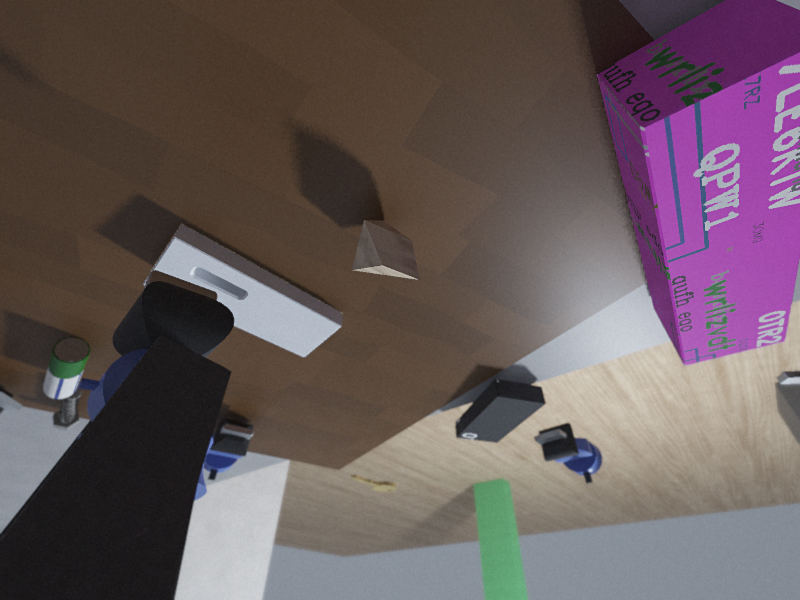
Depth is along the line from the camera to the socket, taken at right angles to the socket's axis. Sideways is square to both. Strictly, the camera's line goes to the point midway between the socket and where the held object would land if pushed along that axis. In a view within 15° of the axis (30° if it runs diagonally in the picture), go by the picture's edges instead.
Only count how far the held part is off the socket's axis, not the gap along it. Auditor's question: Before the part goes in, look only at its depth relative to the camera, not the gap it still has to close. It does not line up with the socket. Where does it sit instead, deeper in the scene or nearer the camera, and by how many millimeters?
Nearer the camera, 21.5 mm

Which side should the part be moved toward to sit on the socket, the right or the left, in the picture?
right

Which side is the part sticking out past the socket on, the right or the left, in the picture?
left

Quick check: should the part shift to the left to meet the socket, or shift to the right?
It should shift to the right.

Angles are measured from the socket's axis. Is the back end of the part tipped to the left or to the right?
right

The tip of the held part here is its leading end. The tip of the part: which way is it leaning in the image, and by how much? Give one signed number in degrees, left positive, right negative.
9°

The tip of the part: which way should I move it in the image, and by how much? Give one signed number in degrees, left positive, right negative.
-9°
